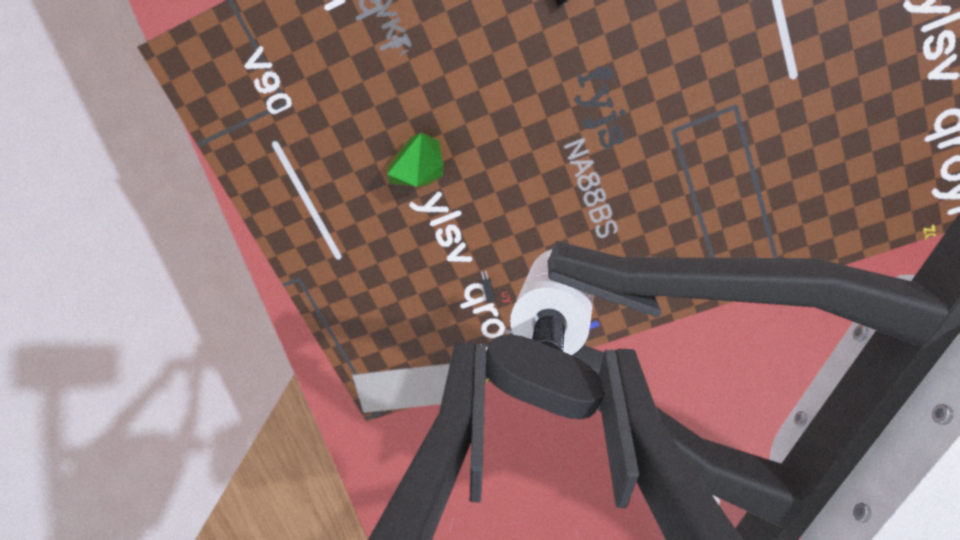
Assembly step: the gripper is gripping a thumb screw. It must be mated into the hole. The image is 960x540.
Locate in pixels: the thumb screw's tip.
(549, 328)
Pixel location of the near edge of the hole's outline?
(553, 309)
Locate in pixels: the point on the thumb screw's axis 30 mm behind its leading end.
(541, 389)
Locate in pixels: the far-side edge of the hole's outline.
(545, 338)
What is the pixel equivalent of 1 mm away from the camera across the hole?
3.5
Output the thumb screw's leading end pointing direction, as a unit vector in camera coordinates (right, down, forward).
[0.16, -0.35, 0.92]
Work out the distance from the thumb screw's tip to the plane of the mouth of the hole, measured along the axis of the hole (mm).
2.2 mm
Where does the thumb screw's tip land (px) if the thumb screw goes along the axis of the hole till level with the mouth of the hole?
(550, 324)
